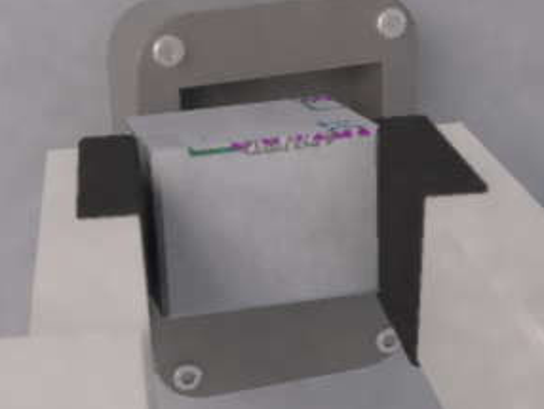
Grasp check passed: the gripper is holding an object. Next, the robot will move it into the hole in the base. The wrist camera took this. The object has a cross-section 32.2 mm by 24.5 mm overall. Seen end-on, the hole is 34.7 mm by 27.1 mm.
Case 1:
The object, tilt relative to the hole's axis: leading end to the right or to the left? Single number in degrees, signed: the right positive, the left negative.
5.8
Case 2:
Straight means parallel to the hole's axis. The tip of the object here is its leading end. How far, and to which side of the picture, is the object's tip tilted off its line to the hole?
5.8° to the right
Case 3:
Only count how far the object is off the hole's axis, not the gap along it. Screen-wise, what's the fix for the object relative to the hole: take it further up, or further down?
Take it further up on the screen.
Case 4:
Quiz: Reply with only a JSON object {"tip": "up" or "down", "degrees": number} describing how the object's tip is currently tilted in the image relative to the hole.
{"tip": "down", "degrees": 2.1}
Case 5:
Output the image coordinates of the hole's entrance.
(284, 155)
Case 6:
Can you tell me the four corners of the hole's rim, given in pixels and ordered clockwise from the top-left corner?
(178, 88), (382, 61), (381, 217), (187, 248)
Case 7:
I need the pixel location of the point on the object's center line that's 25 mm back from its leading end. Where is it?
(271, 225)
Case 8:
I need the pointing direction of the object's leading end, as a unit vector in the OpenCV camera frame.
[-0.12, -0.27, 0.96]
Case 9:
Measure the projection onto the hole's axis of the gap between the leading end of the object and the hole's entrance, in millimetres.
2.1 mm
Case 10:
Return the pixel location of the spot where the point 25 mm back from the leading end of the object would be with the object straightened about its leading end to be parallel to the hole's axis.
(288, 230)
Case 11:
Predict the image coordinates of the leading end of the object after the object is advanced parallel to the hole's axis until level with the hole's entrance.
(223, 176)
